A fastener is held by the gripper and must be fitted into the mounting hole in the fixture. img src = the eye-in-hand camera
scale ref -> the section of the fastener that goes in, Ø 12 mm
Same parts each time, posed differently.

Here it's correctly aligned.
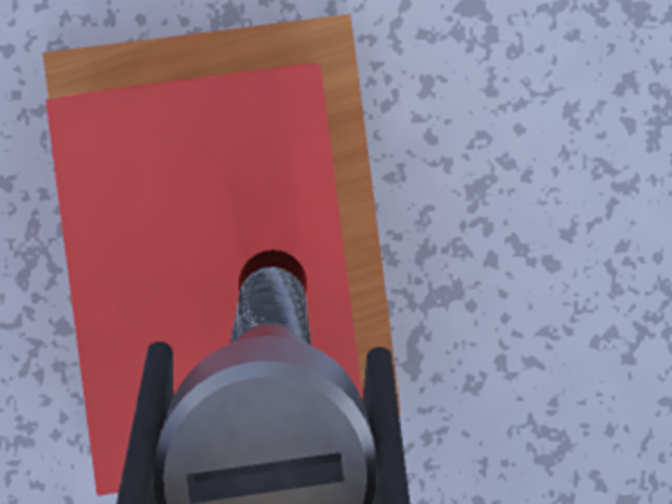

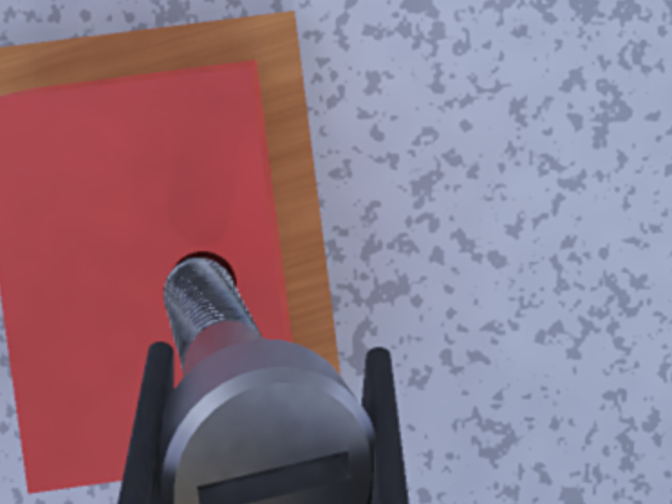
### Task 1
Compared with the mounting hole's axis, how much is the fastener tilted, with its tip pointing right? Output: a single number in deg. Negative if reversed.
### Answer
-11
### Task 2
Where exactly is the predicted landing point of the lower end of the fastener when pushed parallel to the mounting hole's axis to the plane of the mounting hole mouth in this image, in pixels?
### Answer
[204, 270]
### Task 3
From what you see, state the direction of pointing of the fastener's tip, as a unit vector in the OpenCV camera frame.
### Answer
[-0.24, -0.04, 0.97]

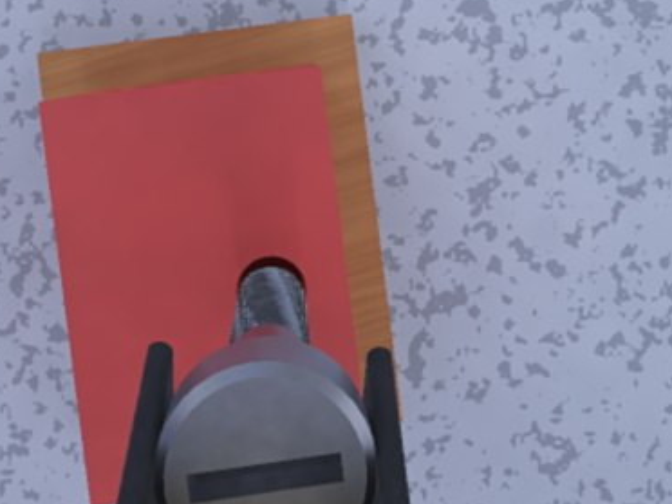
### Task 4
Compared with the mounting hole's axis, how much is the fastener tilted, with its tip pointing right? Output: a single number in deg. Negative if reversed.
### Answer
0
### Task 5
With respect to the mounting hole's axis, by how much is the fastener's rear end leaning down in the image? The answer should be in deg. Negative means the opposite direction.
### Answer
0
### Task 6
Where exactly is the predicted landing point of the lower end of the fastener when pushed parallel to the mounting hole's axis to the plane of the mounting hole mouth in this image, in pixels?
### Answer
[271, 289]
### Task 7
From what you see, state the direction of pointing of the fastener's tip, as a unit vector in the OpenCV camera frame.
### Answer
[-0.04, 0.00, 1.00]

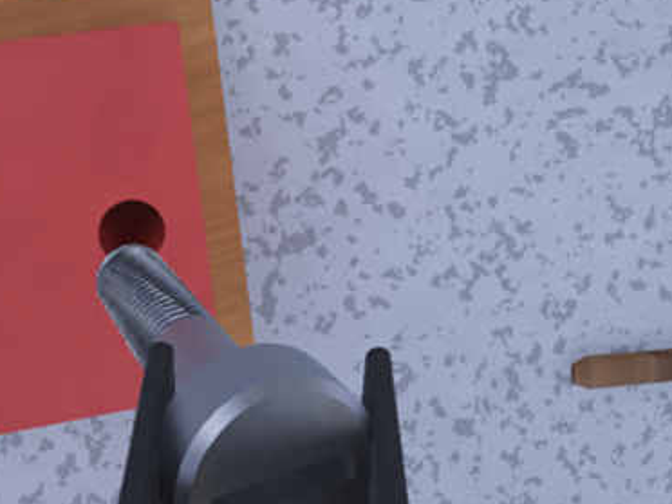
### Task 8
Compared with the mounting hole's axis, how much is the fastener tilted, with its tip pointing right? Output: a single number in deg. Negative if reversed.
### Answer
-13
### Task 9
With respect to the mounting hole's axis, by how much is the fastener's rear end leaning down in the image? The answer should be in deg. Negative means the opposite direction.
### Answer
4
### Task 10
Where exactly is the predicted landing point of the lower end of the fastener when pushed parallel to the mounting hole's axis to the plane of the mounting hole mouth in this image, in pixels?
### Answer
[131, 244]
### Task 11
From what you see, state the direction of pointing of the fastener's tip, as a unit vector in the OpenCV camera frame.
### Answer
[-0.41, -0.10, 0.91]

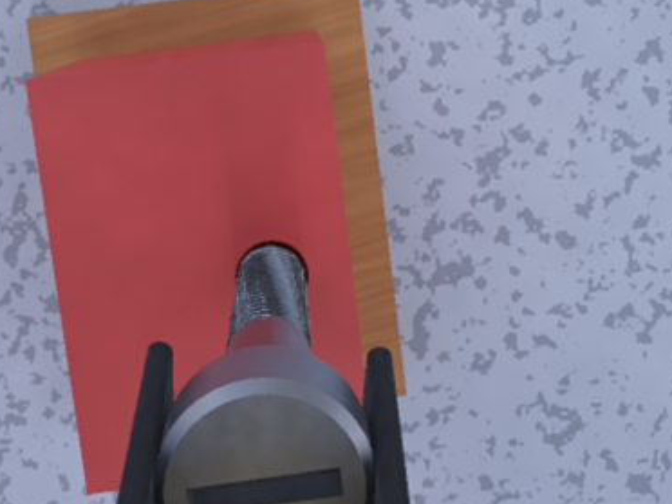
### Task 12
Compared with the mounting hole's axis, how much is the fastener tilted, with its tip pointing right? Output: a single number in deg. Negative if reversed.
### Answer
0
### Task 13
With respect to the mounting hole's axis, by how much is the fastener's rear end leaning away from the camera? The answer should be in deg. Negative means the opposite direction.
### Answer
0
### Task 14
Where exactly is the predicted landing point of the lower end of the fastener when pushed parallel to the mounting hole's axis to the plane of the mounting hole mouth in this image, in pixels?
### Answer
[271, 277]
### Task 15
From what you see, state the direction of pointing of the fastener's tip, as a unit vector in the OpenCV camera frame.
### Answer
[-0.04, -0.08, 1.00]

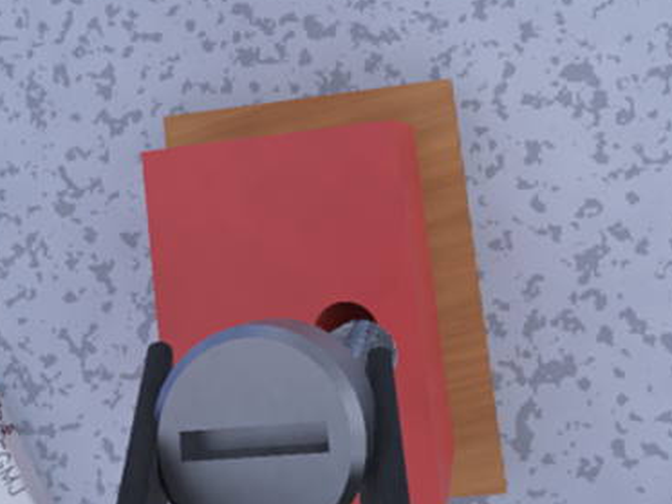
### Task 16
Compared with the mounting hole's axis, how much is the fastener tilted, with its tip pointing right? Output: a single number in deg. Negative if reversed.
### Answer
1
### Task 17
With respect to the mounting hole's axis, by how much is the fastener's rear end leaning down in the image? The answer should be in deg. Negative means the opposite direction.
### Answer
-4
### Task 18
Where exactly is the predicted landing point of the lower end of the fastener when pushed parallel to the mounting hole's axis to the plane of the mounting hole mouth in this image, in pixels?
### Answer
[375, 338]
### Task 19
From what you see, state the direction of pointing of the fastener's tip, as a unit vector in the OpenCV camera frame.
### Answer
[0.20, 0.17, 0.96]

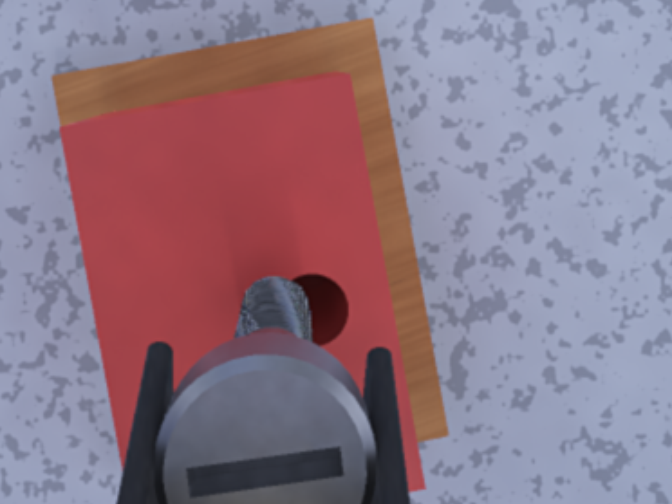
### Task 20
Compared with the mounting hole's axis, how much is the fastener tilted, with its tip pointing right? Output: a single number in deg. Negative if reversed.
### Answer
0
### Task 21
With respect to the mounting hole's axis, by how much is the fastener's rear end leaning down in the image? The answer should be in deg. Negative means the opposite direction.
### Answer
-1
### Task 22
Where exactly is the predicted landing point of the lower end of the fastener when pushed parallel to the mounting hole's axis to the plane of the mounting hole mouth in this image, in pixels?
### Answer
[274, 308]
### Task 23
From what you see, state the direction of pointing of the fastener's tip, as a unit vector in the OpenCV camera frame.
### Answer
[-0.04, 0.03, 1.00]

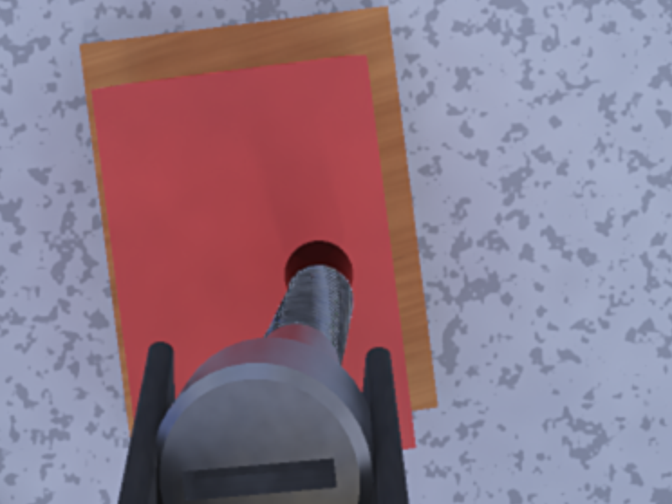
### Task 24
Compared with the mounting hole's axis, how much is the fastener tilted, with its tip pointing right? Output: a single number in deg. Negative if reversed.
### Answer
7
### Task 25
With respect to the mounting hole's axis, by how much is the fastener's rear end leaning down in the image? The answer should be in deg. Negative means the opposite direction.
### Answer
0
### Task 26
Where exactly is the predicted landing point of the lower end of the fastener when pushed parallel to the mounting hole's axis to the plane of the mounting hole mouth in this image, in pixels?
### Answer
[317, 282]
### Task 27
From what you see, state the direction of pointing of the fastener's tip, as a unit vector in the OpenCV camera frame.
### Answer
[0.09, -0.01, 1.00]
